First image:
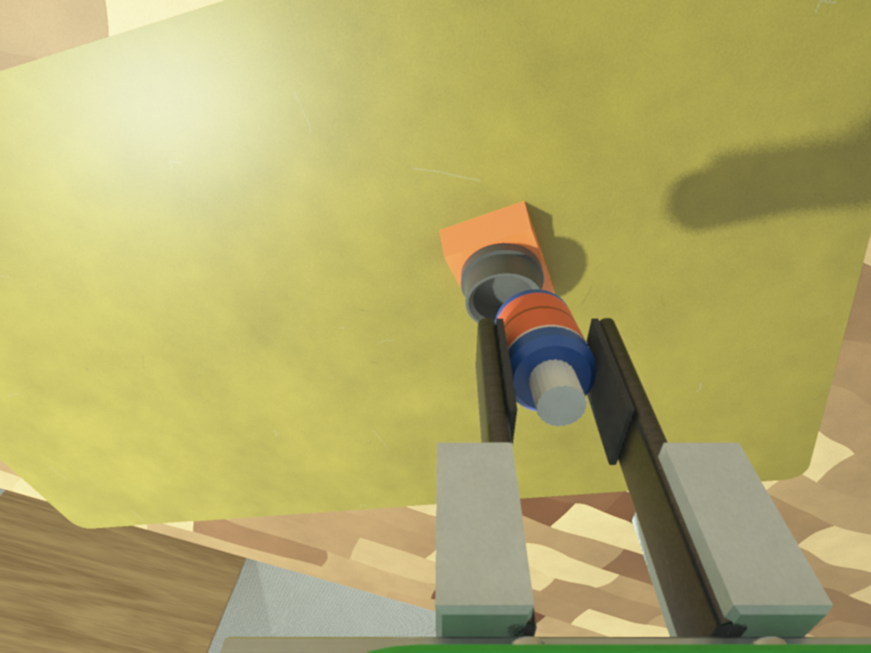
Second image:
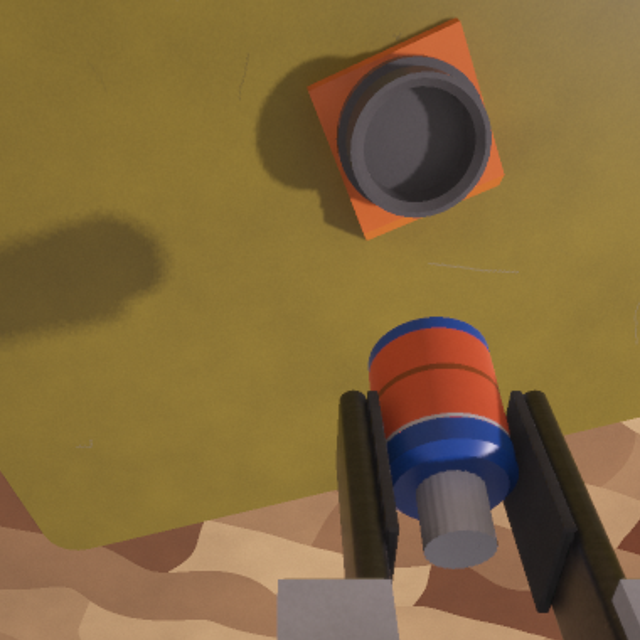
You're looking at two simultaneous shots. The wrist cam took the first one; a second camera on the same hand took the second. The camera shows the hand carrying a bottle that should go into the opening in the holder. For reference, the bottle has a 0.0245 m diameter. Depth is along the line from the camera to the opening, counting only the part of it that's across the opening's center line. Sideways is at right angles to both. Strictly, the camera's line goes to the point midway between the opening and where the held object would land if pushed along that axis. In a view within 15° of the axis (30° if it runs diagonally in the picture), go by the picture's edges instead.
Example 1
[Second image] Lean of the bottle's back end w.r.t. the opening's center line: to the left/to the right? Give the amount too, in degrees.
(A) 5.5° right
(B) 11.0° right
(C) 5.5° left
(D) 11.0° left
D
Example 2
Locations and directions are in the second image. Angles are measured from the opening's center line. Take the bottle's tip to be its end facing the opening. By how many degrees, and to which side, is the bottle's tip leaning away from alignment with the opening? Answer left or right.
11.0 degrees, right
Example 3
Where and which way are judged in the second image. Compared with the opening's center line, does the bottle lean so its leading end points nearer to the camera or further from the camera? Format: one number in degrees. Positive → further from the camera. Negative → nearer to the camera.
-15.7
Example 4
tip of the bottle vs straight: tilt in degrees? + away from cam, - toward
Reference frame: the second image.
-15.7°
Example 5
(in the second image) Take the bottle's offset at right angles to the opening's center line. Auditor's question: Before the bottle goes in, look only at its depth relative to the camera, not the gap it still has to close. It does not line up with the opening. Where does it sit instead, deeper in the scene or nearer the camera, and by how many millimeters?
Deeper in the scene, 25.9 mm
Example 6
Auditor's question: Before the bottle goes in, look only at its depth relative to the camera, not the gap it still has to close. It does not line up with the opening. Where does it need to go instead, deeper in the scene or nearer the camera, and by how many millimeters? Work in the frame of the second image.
Nearer the camera, 25.9 mm
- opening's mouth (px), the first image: (503, 302)
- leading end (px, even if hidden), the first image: (531, 321)
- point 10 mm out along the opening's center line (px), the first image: (505, 319)
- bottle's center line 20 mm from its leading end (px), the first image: (542, 352)
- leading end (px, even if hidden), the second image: (426, 354)
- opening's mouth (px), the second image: (421, 148)
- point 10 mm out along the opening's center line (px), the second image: (428, 156)
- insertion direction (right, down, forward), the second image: [-0.02, -0.49, 0.87]
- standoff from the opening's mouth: 43.3 mm
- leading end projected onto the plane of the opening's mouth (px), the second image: (396, 282)
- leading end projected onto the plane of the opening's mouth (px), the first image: (520, 240)
